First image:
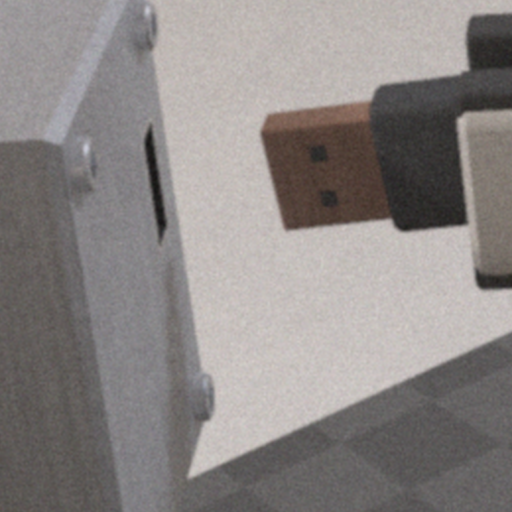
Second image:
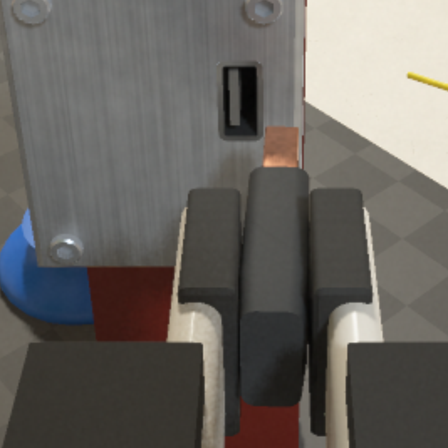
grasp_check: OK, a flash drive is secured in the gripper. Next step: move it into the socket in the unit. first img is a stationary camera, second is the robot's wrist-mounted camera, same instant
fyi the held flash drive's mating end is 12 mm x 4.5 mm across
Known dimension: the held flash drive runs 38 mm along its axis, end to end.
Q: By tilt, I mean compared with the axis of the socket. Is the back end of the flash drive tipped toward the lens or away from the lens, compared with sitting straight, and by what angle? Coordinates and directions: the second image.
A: Toward the lens, 6°

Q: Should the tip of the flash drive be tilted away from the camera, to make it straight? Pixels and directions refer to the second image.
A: No

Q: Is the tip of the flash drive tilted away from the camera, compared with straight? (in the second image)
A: Yes

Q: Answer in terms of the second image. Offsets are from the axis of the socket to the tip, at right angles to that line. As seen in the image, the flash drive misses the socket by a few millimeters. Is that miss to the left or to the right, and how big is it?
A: To the right, 6.0 mm

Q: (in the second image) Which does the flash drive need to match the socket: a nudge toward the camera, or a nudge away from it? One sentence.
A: It needs a nudge toward the camera.

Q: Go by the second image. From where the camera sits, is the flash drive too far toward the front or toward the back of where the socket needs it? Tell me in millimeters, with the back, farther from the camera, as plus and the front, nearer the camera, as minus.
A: +2.1 mm

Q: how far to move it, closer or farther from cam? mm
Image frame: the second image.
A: closer, 2.1 mm

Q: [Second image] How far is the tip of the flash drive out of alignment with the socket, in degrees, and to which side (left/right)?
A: 2 degrees, right

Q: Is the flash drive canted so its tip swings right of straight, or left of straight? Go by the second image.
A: Right
